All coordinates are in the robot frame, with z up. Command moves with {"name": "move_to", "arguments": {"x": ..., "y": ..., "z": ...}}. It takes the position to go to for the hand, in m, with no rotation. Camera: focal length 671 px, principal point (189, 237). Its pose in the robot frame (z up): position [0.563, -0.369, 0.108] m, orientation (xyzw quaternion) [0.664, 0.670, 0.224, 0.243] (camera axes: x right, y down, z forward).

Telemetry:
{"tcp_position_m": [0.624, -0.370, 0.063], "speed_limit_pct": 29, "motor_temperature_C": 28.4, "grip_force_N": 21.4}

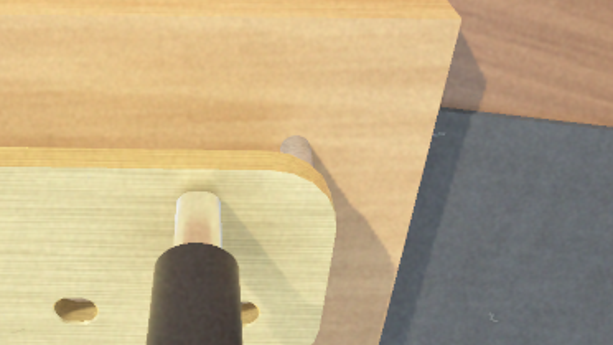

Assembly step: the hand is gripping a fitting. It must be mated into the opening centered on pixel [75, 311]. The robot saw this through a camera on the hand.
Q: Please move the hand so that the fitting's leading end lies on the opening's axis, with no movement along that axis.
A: {"name": "move_to", "arguments": {"x": 0.648, "y": -0.391, "z": 0.063}}
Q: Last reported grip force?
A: 21.4 N
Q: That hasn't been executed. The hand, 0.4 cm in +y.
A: {"name": "move_to", "arguments": {"x": 0.624, "y": -0.366, "z": 0.063}}
